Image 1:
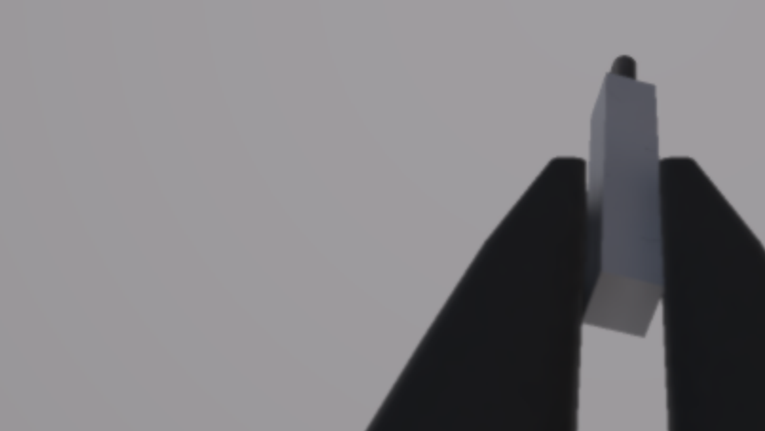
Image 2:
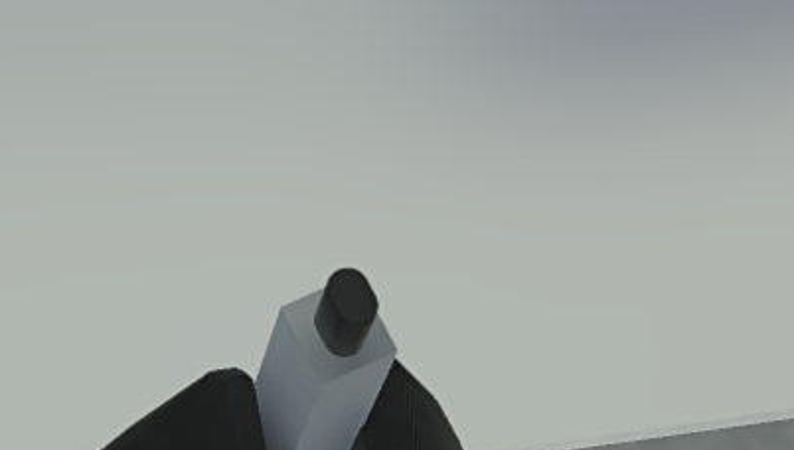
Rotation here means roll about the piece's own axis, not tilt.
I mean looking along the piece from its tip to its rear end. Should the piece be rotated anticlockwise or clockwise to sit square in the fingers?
clockwise
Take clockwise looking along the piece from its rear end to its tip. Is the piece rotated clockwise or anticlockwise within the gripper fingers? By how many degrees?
17.0° clockwise
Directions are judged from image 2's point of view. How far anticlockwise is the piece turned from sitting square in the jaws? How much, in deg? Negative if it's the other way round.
17.0
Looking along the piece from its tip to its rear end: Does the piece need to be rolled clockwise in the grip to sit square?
yes
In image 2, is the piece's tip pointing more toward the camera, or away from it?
toward
